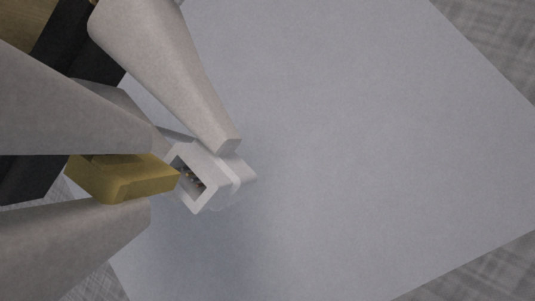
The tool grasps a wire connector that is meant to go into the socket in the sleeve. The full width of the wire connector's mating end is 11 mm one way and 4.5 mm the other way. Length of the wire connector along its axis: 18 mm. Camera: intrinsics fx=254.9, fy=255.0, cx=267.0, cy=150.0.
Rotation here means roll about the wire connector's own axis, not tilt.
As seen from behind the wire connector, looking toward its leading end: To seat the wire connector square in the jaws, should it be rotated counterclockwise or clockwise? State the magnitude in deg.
Counterclockwise, 28°
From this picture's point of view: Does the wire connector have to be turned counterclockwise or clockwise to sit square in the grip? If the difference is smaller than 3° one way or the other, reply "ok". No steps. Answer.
Counterclockwise
